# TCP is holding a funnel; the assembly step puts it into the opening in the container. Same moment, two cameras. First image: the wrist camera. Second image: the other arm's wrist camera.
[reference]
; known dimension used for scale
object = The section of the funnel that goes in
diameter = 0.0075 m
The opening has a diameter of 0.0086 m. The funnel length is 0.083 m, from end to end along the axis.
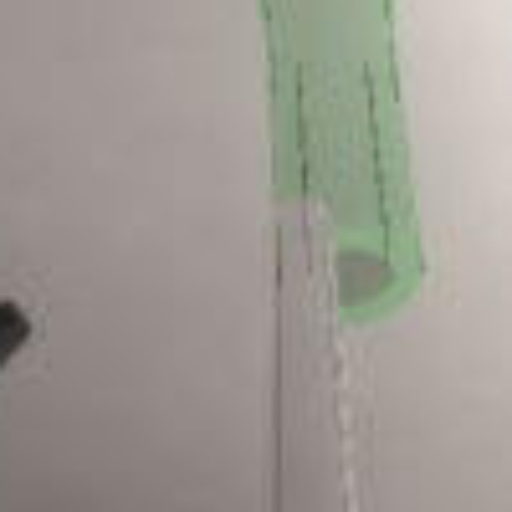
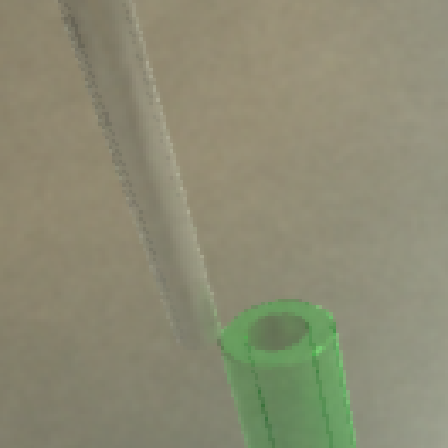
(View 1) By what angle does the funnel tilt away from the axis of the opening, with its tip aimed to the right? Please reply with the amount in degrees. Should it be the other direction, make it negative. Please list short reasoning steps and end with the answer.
Tip at [302, 218]
30 mm back along its center line: [310, 449]
If it were straight, that would be at [314, 452]
The difference has a component of 3.8 px to the left
At about 11.55 px/mm, that's 3.8 / 11.55 = 0.3 mm
Its rear end leans asin(0.3 / 30) = 1° that way, so its tip points to the right
=> 1
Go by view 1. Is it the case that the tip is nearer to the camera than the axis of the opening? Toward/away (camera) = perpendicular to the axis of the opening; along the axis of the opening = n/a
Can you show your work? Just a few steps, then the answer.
View 1: tip at [302, 218], opening at [349, 277]
View 2: tip at [199, 335], opening at [277, 331]
Let g be the gap along the axis, d the offset away from view 1's camera, and s the offset to the right in view 1
s ≈ -4.4 mm
In view 1 it looks -6.3 mm out along the axis: 0.71 g + 0.7 d + 0.01 s = -6.3
In view 2 it looks 1.5 mm out along the axis: 0.83 g - 0.34 d + 0.44 s = 1.5
Solving: g = 0.3 mm, d = -9.3 mm
=> yes
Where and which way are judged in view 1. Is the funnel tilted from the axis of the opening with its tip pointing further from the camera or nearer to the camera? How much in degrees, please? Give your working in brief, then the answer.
Tip at [302, 218]
30 mm back along its center line: [310, 449]
If it were straight, that would be at [314, 452]
The difference has a component of 3.7 px nearer to the camera
At about 7.15 px/mm, that's 3.7 / 7.15 = 0.5 mm
Its rear end leans asin(0.5 / 30) = 1° that way, so its tip points further from the camera
=> further, 1°
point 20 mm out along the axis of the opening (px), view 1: [361, 425]
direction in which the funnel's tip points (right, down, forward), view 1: [0.00, -0.53, 0.85]
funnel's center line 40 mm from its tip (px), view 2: [102, 24]
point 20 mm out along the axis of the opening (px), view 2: [246, 192]
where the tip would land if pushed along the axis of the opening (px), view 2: [199, 337]
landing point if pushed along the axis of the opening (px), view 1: [302, 215]
